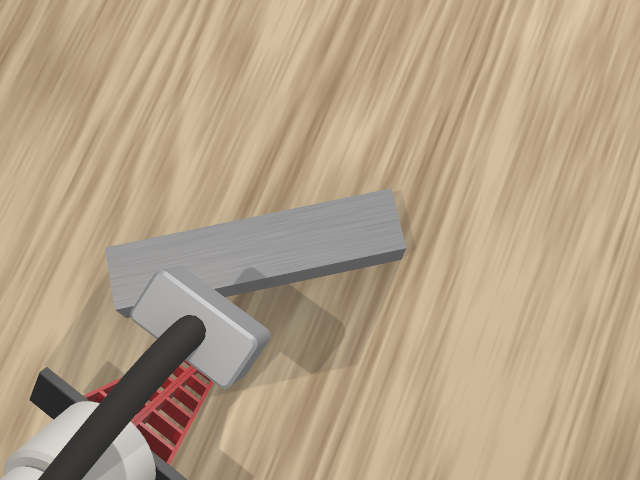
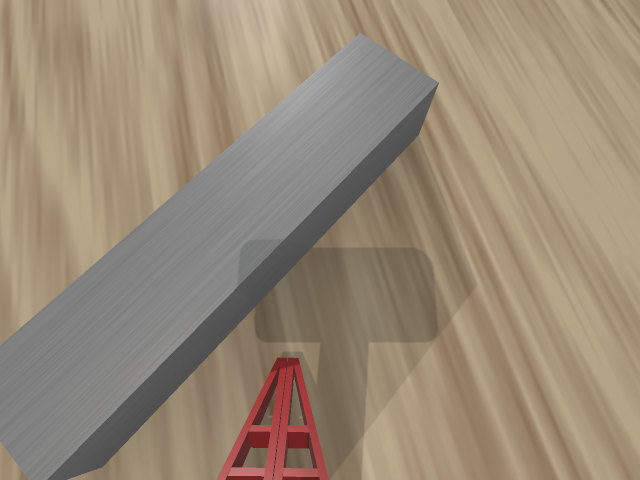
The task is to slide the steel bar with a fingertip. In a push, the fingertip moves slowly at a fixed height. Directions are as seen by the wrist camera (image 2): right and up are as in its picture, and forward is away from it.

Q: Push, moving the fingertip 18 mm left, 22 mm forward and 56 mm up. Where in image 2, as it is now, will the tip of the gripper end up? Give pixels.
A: (245, 196)

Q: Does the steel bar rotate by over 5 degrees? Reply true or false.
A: false

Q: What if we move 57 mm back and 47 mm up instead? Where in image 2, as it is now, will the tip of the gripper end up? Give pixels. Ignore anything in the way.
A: (260, 196)
